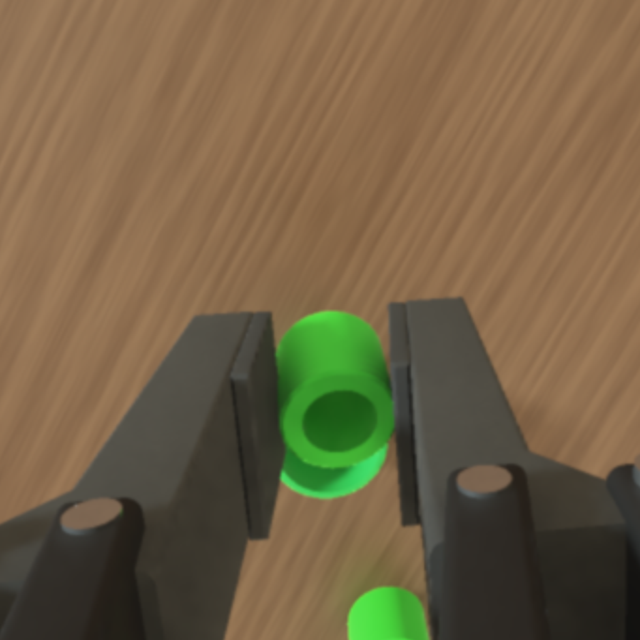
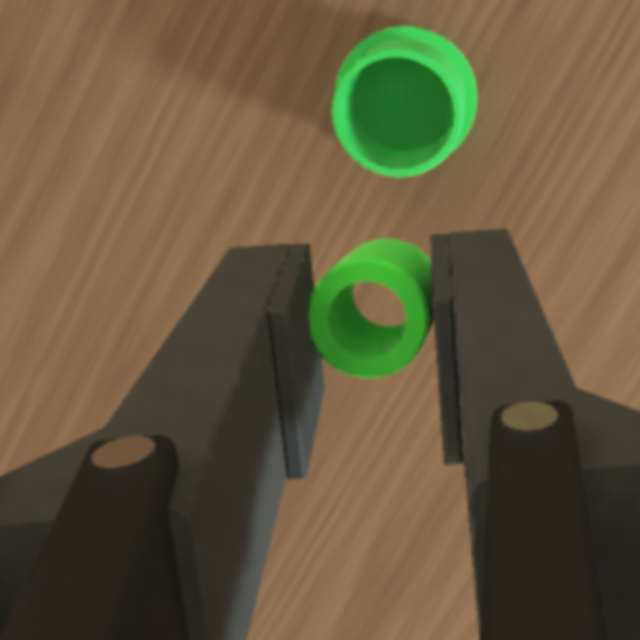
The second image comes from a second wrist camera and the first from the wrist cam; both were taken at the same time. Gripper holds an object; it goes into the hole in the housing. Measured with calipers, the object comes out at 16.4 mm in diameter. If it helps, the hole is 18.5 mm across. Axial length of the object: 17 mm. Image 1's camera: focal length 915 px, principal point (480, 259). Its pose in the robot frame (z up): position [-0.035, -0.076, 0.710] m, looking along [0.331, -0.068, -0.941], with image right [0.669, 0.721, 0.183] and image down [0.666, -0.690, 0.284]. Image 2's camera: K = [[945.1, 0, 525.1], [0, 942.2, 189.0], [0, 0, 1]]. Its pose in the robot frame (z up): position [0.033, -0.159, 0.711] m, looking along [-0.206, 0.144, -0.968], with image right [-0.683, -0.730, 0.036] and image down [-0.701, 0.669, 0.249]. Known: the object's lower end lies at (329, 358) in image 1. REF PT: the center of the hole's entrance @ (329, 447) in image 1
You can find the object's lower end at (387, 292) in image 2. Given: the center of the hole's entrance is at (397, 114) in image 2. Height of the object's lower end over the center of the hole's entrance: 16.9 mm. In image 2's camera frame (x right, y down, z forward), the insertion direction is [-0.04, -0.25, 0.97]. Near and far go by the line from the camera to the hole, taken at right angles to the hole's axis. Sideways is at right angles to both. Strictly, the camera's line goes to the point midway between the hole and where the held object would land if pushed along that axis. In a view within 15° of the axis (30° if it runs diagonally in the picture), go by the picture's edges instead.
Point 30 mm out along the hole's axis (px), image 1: (334, 543)
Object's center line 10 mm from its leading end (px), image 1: (335, 393)
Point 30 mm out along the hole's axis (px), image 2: (375, 153)
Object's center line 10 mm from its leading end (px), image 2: (376, 307)
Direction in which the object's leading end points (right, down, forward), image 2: [0.02, -0.10, 0.99]
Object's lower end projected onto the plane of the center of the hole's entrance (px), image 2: (398, 256)
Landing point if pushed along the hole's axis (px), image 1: (326, 320)
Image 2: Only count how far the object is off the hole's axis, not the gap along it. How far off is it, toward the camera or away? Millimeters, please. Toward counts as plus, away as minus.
-23 mm
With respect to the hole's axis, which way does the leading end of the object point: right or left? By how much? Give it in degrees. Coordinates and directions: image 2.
6 deg right
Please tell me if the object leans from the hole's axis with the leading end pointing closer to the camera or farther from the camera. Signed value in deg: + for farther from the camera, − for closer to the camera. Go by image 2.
+7
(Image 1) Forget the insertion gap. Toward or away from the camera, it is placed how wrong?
Too much toward the camera
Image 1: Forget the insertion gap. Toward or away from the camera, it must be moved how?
Away from the camera
